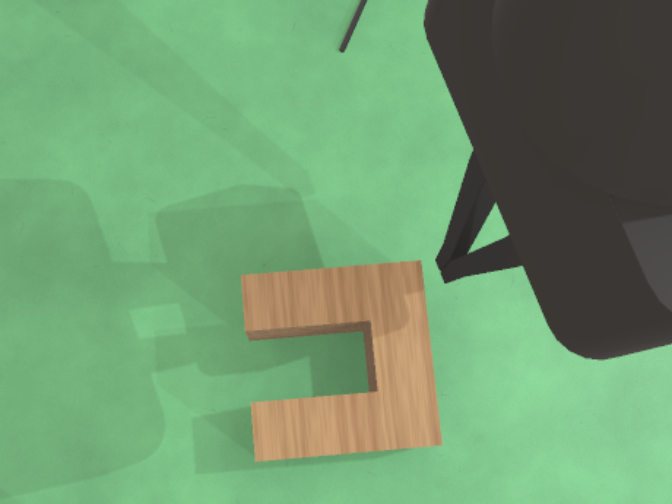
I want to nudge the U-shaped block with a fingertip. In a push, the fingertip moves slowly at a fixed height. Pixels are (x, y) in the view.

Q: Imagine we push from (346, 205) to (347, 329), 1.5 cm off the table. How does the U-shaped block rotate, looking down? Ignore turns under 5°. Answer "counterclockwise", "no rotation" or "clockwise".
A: no rotation
